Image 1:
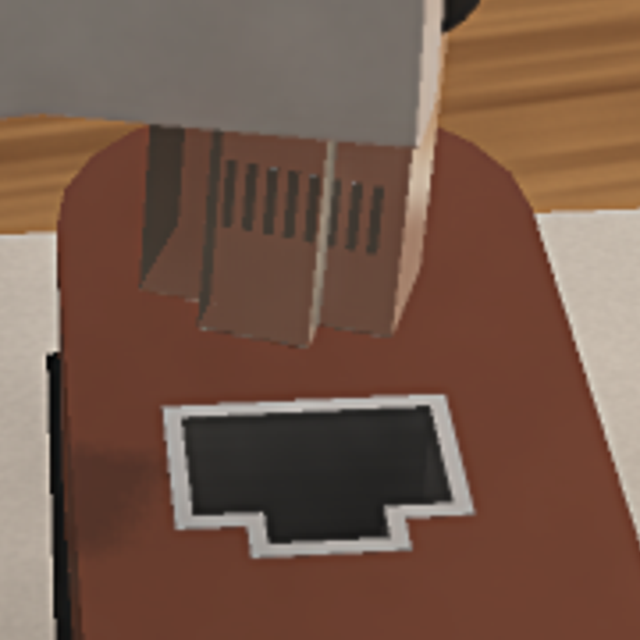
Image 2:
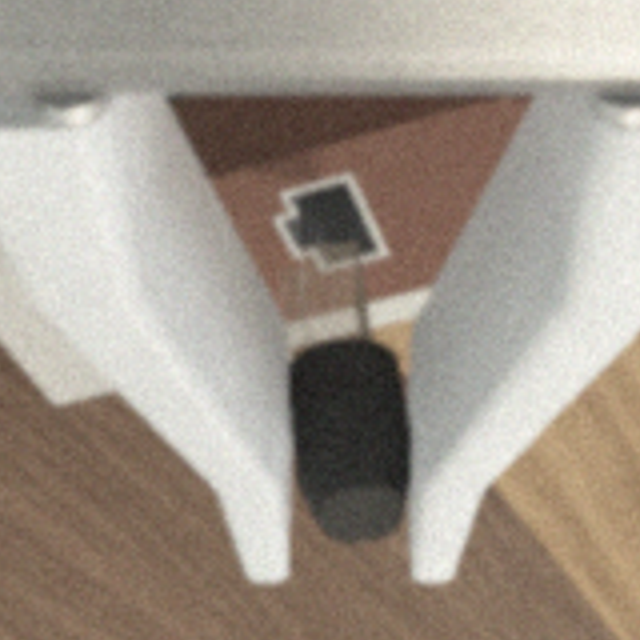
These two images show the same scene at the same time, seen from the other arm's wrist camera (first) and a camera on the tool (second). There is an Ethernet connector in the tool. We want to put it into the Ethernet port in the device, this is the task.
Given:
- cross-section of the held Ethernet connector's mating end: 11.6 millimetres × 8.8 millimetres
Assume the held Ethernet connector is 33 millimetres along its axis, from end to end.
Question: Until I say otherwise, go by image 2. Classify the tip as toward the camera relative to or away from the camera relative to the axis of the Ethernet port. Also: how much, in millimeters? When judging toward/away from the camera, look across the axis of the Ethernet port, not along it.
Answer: Toward, 2 mm

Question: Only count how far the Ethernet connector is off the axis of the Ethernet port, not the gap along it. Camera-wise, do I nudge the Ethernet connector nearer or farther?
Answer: farther

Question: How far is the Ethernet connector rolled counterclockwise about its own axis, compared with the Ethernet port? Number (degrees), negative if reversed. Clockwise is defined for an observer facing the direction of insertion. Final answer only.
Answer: -20

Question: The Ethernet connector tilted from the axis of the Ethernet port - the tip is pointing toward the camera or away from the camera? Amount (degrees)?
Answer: Toward, 1°

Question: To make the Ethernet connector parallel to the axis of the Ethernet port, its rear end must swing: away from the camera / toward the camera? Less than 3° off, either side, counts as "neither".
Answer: neither

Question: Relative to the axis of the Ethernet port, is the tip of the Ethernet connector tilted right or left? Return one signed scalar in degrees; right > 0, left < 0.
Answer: -7

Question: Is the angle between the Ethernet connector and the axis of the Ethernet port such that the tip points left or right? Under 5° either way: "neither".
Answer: Left

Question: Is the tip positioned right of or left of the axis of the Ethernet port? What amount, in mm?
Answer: Left, 1 mm

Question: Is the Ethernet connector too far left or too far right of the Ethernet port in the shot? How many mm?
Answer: Left, 1 mm
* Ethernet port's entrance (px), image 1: (314, 460)
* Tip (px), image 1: (281, 282)
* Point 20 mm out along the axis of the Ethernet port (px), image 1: (329, 108)
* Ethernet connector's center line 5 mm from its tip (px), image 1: (290, 186)
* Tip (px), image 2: (327, 279)
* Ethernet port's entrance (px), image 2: (335, 224)
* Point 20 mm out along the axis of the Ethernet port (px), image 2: (334, 349)
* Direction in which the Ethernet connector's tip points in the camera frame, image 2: [-0.12, -0.82, 0.56]
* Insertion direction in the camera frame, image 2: [0.00, -0.81, 0.58]
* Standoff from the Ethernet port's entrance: 11 mm
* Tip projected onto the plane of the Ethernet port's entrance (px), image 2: (328, 214)
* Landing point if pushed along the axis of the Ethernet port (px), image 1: (275, 464)

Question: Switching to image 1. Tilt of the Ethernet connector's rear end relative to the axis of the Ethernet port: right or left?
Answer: Right
